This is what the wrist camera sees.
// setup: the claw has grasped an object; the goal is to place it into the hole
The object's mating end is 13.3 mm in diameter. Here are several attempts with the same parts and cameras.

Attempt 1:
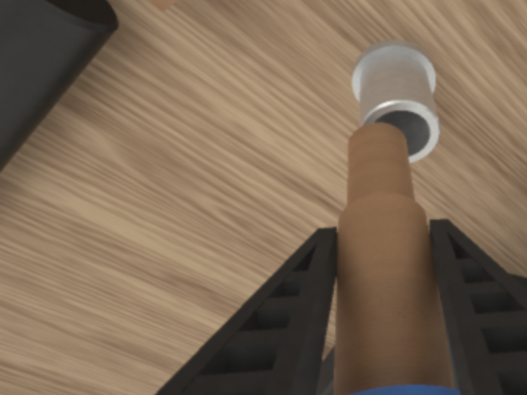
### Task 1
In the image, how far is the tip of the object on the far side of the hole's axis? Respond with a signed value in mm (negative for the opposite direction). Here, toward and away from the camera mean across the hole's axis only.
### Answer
1.4
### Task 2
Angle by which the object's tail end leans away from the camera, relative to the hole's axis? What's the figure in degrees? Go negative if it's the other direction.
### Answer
5
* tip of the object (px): [377, 143]
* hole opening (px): [400, 135]
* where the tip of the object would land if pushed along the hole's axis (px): [376, 141]

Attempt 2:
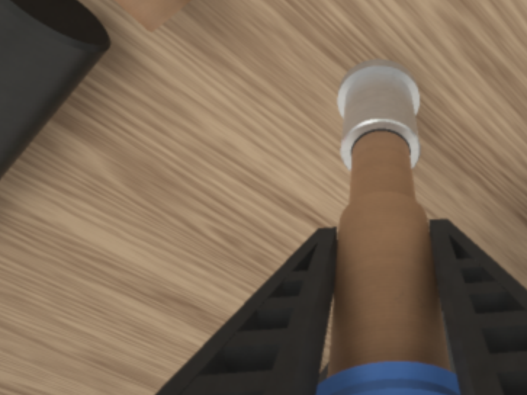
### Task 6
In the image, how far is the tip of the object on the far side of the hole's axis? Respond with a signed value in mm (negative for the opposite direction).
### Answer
0.0
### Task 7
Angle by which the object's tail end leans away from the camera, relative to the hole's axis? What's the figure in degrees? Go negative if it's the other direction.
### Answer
0
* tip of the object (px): [380, 153]
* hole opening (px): [380, 153]
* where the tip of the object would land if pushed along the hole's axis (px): [380, 153]

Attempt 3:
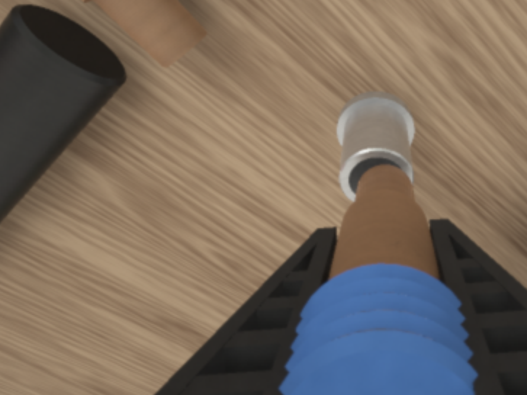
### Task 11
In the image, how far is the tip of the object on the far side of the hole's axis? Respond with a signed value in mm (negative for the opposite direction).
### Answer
-0.1
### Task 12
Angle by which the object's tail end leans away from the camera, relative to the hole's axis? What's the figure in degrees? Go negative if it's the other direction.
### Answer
-19
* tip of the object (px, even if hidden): [385, 191]
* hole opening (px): [376, 180]
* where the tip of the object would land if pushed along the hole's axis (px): [384, 179]

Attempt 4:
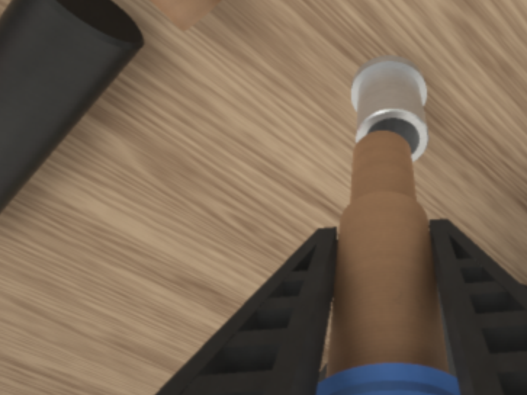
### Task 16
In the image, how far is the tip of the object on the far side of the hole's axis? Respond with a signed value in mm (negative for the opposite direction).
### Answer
-3.6
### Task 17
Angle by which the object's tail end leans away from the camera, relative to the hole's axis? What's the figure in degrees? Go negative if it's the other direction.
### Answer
0
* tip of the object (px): [382, 152]
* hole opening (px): [392, 140]
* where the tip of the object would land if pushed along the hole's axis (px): [381, 129]

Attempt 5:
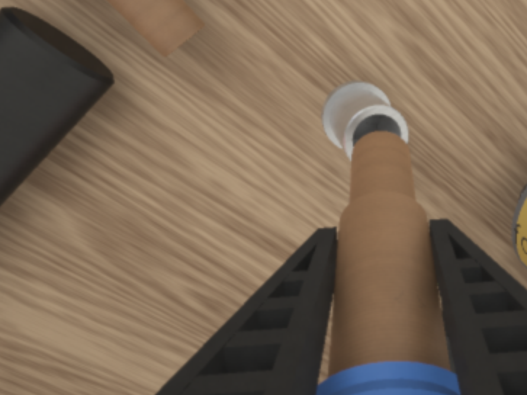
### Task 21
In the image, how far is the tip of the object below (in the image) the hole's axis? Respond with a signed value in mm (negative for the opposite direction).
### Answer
-2.2
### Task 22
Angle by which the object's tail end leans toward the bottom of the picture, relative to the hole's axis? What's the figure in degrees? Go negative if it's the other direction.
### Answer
18
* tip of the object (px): [380, 153]
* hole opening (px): [377, 138]
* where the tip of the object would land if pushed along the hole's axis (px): [362, 132]

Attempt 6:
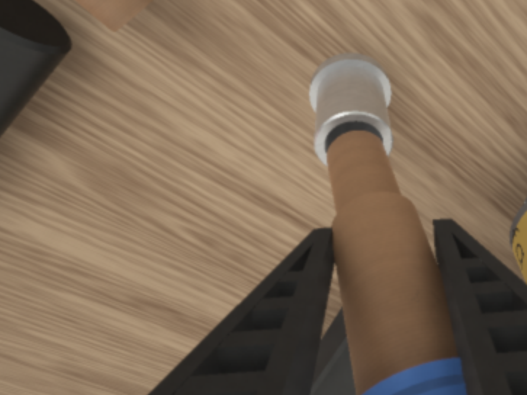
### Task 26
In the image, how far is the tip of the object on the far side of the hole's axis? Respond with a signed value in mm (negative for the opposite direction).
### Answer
-0.1
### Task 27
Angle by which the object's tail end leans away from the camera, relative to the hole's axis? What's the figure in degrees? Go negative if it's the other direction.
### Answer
1
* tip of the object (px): [355, 152]
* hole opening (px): [354, 145]
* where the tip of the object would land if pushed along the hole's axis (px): [354, 144]

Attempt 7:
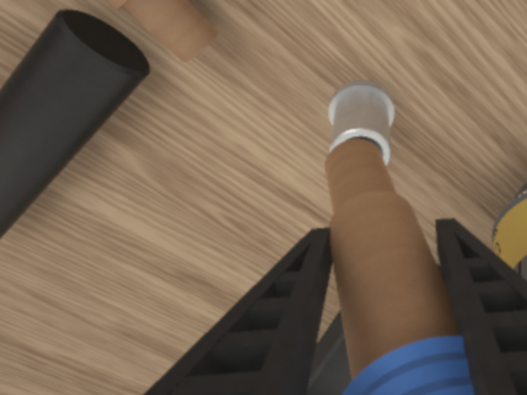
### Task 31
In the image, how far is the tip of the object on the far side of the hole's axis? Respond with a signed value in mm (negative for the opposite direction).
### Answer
-17.2
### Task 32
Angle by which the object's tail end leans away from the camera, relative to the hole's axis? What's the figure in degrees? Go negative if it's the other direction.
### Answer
-5
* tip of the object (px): [353, 162]
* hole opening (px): [360, 154]
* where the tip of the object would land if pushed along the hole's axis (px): [356, 105]
